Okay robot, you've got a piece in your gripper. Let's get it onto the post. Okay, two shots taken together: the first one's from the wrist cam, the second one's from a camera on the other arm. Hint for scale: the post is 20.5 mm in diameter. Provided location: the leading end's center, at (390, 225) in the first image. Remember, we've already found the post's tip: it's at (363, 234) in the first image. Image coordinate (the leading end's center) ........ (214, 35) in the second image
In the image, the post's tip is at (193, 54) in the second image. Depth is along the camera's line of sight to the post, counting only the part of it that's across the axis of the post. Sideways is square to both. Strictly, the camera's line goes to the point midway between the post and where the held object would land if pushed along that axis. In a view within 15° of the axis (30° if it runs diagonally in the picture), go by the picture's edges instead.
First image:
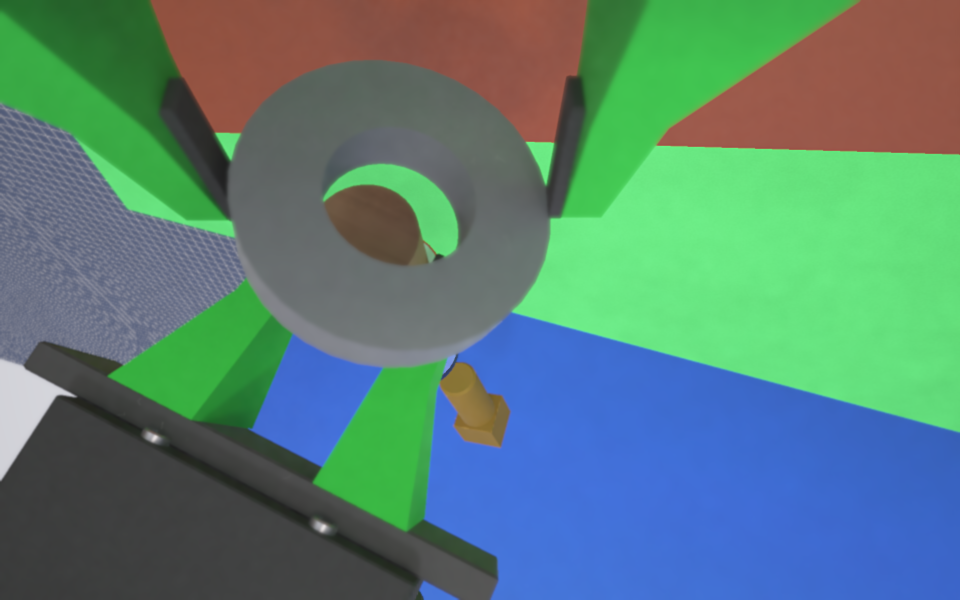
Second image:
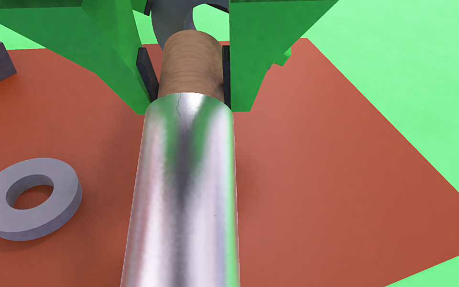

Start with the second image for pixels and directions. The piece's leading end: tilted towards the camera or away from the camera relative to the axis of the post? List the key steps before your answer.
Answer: Leading end at (214, 35)
10 mm back along its center line: (220, 22)
If it were straight, that would be at (214, 17)
The difference has a component of 3.1 px away from the camera
At about 2.25 px/mm, that's 3.1 / 2.25 = 1.4 mm
Its rear end leans asin(1.4 / 10) = 8° that way, so its leading end points towards the camera
So: Towards

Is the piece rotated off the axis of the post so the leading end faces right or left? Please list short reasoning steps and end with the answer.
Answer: Leading end at (214, 35)
10 mm back along its center line: (220, 22)
If it were straight, that would be at (214, 17)
The difference has a component of 7.1 px right
At about 2.61 px/mm, that's 7.1 / 2.61 = 2.7 mm
Its rear end leans asin(2.7 / 10) = 16° that way, so its leading end points left
So: Left

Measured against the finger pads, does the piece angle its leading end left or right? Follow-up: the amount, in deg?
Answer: 16 deg left

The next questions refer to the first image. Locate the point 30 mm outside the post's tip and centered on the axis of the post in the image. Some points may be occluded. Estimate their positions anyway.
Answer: (319, 146)

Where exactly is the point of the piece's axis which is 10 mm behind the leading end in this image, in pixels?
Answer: (400, 196)

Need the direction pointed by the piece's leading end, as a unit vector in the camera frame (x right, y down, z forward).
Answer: [-0.29, 0.32, 0.90]

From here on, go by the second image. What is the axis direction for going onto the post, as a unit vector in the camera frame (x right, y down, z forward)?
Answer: [0.02, 0.88, -0.48]

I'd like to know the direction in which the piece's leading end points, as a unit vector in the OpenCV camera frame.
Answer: [-0.23, 0.76, -0.61]

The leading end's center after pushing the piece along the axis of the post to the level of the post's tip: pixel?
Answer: (213, 54)

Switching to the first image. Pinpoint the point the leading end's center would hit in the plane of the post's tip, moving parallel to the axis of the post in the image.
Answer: (398, 247)

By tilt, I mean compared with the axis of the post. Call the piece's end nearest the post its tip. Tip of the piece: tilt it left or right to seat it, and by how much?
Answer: Right by 17°

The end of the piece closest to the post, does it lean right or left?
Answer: It leans left.
